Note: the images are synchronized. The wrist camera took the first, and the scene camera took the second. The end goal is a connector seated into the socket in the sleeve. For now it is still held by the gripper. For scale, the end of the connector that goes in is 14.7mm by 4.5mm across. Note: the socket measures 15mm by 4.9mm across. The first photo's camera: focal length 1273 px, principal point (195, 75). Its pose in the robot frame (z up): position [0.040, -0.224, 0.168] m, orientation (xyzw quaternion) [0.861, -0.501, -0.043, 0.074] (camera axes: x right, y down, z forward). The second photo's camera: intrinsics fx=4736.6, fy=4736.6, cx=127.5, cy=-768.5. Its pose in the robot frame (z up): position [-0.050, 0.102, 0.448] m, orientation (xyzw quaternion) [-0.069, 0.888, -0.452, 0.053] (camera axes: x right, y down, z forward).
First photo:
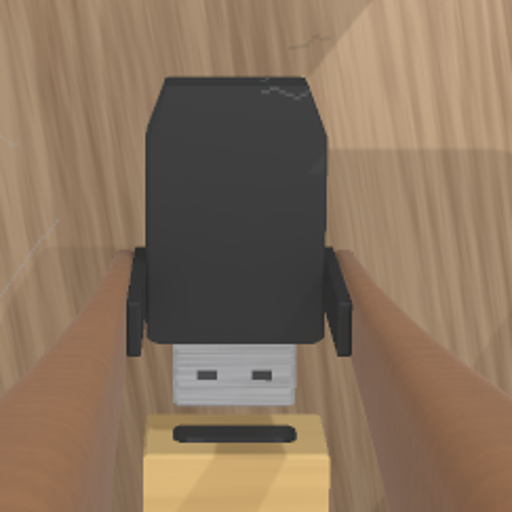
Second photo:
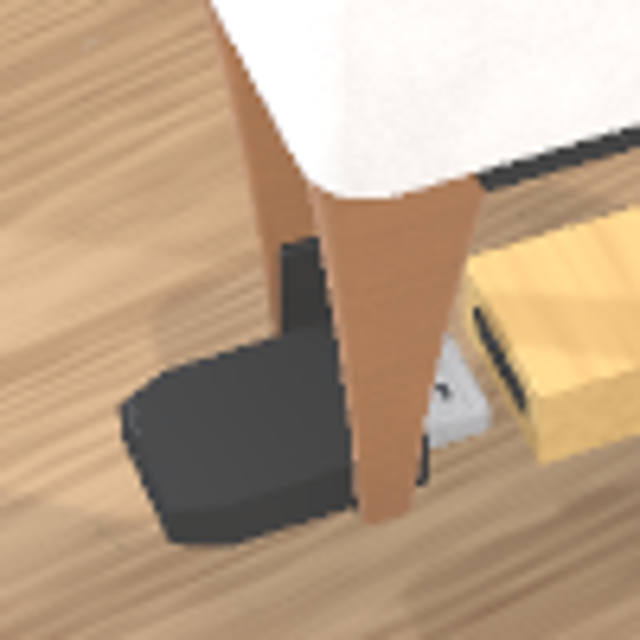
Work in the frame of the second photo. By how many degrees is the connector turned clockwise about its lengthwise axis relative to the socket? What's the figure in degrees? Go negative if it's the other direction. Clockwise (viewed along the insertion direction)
0
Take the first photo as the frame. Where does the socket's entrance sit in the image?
(234, 433)
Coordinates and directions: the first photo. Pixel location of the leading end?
(233, 399)
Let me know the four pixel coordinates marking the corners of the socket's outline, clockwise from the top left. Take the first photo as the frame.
(173, 424), (295, 424), (298, 442), (172, 442)
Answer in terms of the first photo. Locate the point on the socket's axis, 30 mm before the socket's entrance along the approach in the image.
(236, 195)
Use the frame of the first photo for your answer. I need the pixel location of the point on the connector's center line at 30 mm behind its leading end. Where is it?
(235, 158)
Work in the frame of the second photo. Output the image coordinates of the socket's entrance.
(500, 361)
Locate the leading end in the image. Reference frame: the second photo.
(465, 373)
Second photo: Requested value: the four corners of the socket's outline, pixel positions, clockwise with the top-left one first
(475, 300), (527, 395), (527, 423), (474, 328)
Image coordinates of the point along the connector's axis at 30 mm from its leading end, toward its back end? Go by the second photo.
(220, 450)
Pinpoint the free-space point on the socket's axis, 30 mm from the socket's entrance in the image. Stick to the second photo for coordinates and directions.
(257, 437)
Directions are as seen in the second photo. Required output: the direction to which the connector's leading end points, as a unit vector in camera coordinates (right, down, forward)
[0.94, -0.23, 0.25]
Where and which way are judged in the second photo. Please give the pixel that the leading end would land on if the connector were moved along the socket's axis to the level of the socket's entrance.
(501, 362)
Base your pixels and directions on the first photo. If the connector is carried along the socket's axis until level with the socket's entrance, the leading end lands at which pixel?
(233, 433)
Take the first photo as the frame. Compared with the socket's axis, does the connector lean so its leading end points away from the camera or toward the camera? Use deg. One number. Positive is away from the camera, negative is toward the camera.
0
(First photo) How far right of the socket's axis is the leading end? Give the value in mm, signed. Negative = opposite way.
-0.2
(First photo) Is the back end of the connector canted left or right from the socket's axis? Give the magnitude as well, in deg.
0°
